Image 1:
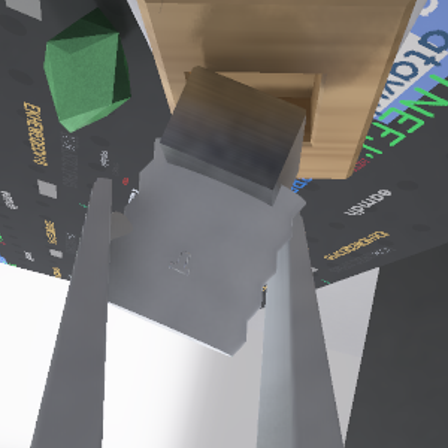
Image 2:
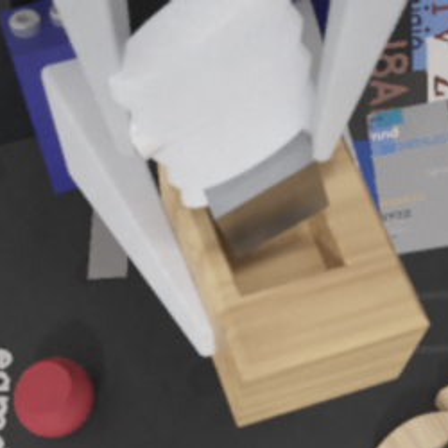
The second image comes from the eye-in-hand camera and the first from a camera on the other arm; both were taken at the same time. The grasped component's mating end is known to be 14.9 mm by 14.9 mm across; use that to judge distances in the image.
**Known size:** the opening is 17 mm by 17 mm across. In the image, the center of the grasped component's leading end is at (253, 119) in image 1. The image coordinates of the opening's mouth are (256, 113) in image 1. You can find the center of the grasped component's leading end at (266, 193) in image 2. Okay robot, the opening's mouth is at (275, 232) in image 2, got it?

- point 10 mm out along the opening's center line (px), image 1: (254, 182)
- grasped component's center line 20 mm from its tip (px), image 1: (193, 254)
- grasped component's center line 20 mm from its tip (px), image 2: (222, 94)
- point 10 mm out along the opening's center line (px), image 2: (282, 181)
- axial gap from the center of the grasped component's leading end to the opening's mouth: 3.4 mm
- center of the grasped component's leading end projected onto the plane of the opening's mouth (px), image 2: (264, 210)
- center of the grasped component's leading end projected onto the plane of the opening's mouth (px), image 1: (254, 95)

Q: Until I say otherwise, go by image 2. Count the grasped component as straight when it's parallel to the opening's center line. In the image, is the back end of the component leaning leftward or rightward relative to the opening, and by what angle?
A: Leftward, 19°

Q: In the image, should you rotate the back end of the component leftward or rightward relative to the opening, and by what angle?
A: Rightward, 19°

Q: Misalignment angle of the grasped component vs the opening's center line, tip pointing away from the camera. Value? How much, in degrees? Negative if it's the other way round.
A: 10

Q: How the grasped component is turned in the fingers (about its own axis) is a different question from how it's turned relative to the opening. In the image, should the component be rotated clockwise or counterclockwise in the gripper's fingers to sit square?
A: clockwise

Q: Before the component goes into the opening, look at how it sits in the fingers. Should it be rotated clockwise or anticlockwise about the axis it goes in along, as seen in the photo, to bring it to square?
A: It should be rotated clockwise.

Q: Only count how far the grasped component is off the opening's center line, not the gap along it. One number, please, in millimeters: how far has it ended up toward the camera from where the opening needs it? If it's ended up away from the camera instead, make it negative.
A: -3.8 mm

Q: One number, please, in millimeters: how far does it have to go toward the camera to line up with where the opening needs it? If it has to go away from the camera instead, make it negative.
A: +3.8 mm

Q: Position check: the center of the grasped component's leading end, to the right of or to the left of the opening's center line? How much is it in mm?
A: 2.1 mm left

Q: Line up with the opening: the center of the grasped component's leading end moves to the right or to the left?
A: right
